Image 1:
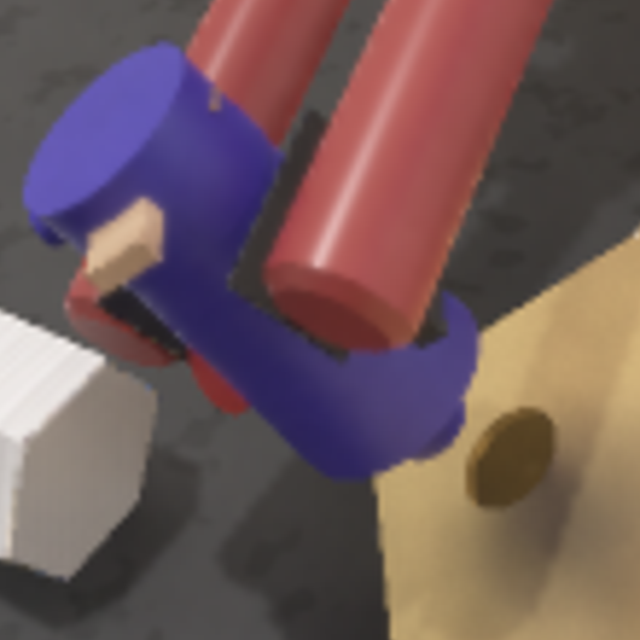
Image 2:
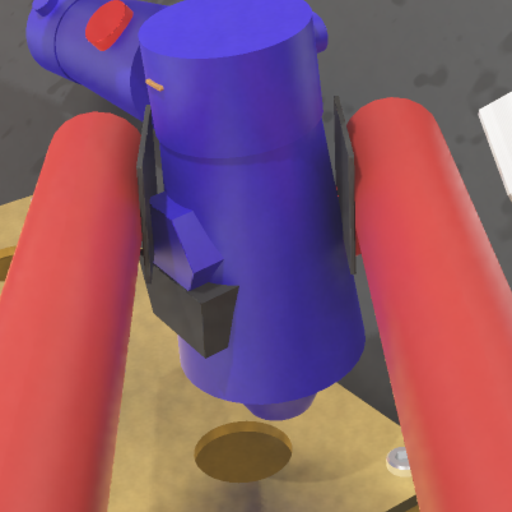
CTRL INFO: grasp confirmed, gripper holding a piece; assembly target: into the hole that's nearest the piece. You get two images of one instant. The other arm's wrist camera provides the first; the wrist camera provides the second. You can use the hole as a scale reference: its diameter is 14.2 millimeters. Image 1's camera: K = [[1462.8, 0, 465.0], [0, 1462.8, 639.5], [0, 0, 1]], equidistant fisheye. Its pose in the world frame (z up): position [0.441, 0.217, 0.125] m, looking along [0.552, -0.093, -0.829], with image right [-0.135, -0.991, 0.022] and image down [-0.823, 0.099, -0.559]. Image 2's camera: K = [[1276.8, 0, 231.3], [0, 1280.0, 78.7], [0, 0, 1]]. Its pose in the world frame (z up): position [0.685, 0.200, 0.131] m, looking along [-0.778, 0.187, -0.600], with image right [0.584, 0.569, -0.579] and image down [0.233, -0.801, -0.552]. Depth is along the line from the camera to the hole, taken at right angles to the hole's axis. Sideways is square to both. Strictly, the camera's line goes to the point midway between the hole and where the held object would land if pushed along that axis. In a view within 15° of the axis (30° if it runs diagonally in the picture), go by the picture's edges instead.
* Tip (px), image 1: (432, 427)
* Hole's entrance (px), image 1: (509, 458)
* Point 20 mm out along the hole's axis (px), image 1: (402, 377)
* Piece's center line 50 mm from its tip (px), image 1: (151, 172)
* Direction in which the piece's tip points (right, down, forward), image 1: [0.55, 0.43, 0.72]
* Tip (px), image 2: (280, 398)
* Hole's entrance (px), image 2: (243, 450)
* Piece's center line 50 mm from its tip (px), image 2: (232, 77)
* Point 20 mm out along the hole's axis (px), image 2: (233, 329)
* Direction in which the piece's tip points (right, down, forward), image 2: [0.13, 0.90, 0.41]
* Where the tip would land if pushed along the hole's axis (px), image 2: (283, 447)
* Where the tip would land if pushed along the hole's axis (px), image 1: (475, 458)
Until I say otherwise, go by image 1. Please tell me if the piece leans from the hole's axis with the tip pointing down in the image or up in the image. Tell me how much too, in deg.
Down, 5 degrees
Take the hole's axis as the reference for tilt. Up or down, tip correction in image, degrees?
Up 5°
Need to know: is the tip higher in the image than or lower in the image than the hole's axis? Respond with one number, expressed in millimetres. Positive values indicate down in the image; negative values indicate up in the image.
2.6
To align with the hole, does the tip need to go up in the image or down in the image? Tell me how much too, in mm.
Up, 2.6 mm
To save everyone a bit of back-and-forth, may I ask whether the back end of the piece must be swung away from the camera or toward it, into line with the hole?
Away
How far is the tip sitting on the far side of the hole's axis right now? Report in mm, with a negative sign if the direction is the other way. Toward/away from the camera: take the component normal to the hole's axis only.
5.2
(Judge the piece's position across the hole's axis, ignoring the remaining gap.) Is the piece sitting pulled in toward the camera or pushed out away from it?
Pushed out away from the camera, 5.2 mm.
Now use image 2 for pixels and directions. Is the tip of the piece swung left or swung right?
It's swung right.
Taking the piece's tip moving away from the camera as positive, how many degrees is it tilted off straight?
4°
